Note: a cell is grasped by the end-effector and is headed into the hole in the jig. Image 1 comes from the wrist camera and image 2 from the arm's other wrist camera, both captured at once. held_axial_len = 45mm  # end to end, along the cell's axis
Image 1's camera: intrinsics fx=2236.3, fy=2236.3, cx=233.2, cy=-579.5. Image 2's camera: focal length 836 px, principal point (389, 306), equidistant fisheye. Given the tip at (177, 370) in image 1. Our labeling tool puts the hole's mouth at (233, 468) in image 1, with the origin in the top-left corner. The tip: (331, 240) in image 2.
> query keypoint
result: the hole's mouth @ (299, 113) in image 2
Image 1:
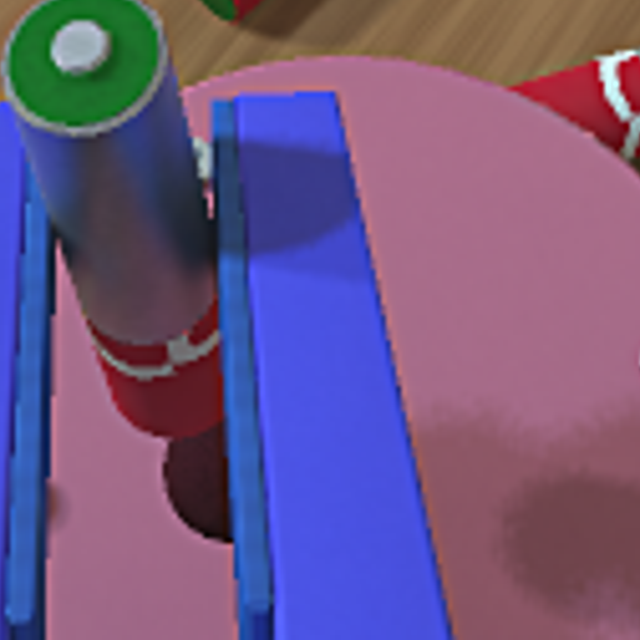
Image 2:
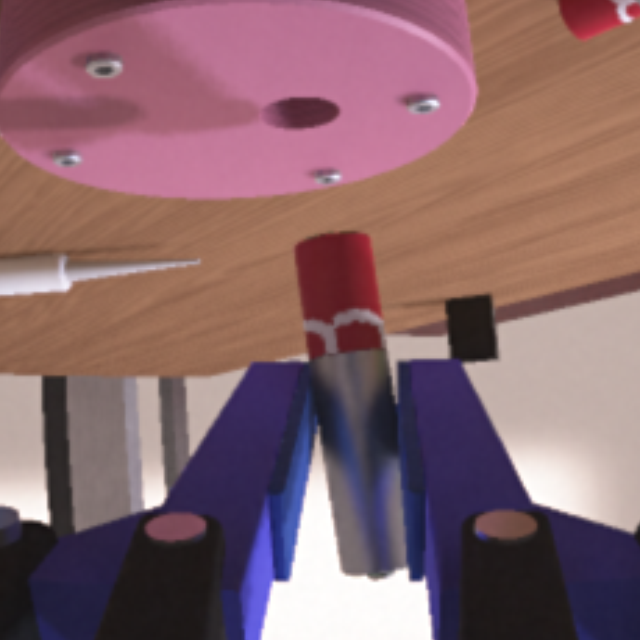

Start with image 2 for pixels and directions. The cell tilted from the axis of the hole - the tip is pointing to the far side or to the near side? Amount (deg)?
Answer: Near side, 1°
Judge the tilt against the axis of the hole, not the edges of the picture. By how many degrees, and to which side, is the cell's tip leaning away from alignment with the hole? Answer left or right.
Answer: 4 degrees, left
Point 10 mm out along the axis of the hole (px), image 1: (227, 417)
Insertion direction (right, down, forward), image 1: [0.05, 0.72, 0.69]
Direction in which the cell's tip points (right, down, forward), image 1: [0.12, 0.73, 0.67]
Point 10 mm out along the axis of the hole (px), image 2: (303, 180)
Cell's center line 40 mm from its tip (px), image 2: (375, 539)
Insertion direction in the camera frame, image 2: [-0.08, -0.98, 0.17]
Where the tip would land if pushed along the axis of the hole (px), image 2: (323, 112)
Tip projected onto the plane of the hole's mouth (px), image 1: (192, 469)
